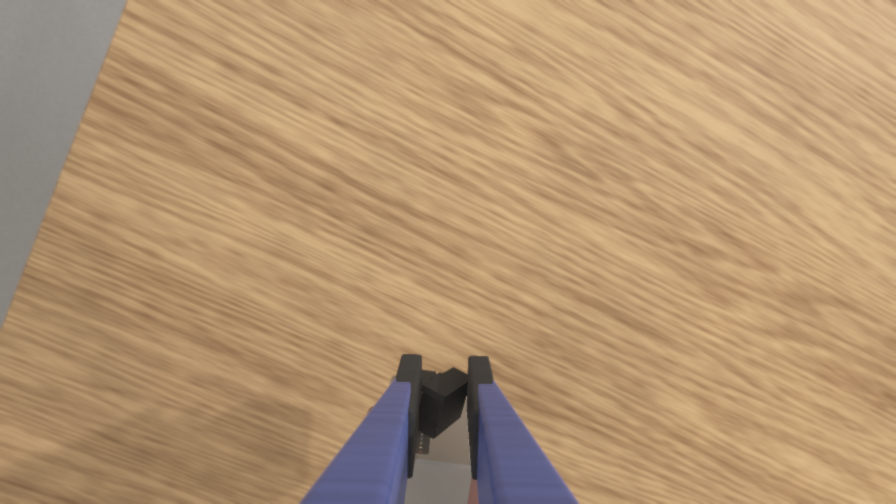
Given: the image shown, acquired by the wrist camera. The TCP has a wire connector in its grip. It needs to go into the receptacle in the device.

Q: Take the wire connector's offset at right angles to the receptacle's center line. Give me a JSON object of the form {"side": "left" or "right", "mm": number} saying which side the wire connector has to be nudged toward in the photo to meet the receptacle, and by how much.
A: {"side": "left", "mm": 5.8}
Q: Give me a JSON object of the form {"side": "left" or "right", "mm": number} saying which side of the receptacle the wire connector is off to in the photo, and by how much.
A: {"side": "right", "mm": 5.8}
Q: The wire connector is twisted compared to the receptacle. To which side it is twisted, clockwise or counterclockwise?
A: Clockwise
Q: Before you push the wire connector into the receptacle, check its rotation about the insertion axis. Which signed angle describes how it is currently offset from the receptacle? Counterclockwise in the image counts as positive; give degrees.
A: -29°
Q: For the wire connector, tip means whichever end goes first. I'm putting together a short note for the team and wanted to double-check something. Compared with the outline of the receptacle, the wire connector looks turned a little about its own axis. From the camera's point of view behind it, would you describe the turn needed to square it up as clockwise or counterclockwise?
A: Counterclockwise
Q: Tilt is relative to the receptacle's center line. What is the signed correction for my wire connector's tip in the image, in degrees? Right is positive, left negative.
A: 7°
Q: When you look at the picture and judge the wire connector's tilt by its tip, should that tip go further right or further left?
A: The tip should go further right.
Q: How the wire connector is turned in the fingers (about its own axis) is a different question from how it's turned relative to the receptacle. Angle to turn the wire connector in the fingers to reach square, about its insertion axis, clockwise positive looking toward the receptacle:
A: -29°
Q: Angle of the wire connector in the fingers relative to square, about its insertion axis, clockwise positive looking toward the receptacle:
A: +29°
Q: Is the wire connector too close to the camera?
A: Yes.
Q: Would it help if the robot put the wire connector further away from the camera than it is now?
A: Yes
